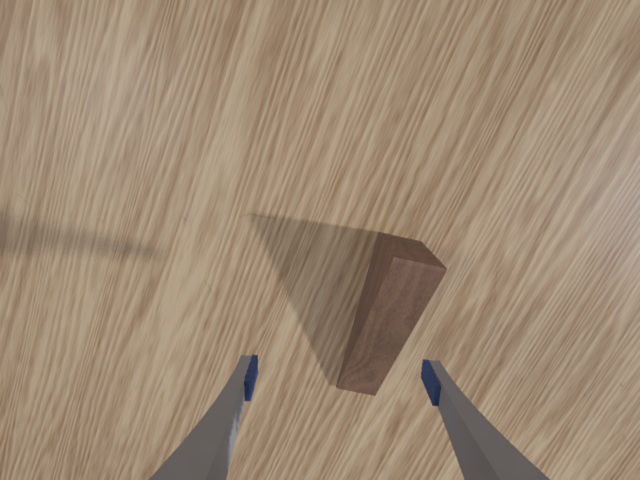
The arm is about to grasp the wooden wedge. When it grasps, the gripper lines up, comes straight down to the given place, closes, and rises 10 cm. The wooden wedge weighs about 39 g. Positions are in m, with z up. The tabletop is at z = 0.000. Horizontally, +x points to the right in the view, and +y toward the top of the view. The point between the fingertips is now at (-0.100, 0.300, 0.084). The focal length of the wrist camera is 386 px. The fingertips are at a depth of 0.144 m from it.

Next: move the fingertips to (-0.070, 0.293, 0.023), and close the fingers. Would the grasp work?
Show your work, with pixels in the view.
Open fingertips: (331, 309) and (446, 312)
Their height above the table: 0.023 m
Way in: clear.
The fingers overlap it by 0.011 m from their tips.
Width at the pads: 0.026 m
Once gripped, the pads press on it about 10° from head-on.
Weight: about 39 g
Center of mass: (387, 306), 0.001 m horizontally from the middle of where it's gripped
The pads can hold that.
Answer: Yes.
